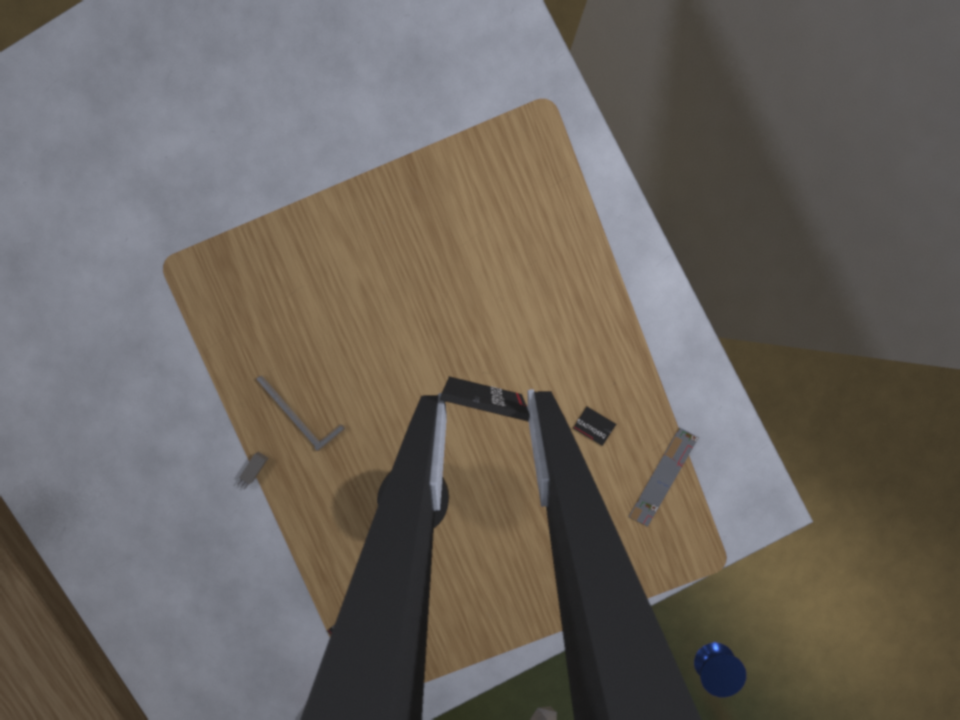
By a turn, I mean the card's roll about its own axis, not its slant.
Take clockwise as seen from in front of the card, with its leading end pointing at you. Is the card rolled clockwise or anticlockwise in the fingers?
Anticlockwise
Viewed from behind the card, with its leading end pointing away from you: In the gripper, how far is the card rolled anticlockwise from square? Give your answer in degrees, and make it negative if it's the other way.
-16
